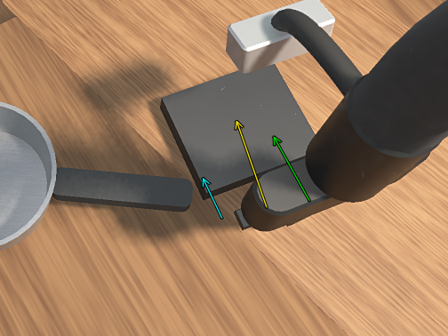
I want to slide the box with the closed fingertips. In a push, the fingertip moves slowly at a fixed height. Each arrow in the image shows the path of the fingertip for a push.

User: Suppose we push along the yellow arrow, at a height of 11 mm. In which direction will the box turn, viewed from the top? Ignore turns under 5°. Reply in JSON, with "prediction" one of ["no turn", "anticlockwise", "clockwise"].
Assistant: {"prediction": "no turn"}
